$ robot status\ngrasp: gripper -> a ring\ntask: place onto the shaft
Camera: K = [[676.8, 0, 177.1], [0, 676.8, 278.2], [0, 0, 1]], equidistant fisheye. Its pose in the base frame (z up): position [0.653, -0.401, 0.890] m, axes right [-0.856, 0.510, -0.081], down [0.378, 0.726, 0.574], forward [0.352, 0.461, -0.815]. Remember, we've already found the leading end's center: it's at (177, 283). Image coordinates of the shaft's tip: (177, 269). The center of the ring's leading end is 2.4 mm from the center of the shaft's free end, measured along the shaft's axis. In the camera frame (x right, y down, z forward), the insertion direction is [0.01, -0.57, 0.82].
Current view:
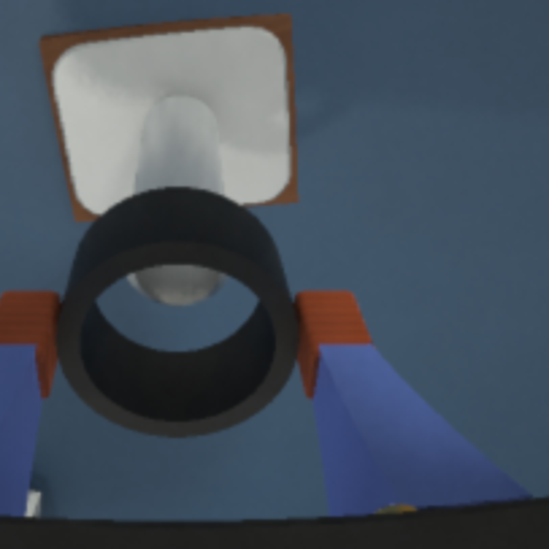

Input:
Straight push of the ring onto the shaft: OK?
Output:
No. Tilt the ring's back end 4° away from the viewer, pivoting on its leading end. Then slide it straight on.

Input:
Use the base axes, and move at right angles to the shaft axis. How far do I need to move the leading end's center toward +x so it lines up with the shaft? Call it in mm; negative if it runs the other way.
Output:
-1

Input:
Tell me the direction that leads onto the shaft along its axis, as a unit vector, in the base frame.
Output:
[0.06, -0.03, -1.00]

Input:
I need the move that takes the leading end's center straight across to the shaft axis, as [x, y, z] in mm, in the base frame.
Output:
[-0.7, -1.2, 0.0]

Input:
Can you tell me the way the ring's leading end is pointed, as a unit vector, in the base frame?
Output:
[0.11, 0.02, -0.99]

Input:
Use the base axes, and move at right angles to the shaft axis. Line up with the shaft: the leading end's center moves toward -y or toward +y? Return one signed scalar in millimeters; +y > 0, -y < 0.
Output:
-1
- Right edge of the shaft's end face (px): (221, 270)
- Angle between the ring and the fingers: 0°
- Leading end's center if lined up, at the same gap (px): (177, 276)
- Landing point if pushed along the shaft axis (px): (177, 275)
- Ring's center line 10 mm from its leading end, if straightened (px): (176, 318)
